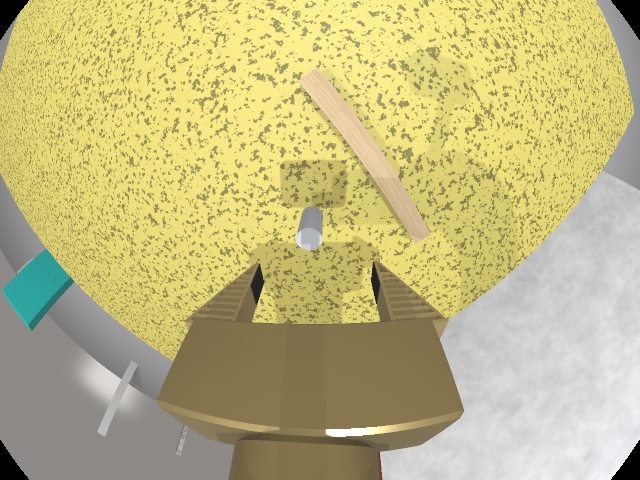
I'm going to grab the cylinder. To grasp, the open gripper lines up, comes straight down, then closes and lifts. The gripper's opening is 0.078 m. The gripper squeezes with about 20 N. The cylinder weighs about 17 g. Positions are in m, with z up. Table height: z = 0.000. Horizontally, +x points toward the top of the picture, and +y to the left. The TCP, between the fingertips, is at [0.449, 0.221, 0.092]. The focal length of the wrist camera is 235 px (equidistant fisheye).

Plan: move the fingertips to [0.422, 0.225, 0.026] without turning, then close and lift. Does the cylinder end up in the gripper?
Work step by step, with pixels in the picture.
Open fingertips: [277, 253] and [354, 251]
Their height above the table: 0.026 m
Way in: clear.
Between the pads: nothing. They close 0.009 m to the side of it.
Answer: No

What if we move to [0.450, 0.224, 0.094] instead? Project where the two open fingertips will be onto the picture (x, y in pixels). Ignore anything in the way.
[258, 273] and [369, 271]

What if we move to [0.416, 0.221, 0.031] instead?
[280, 261] and [358, 260]
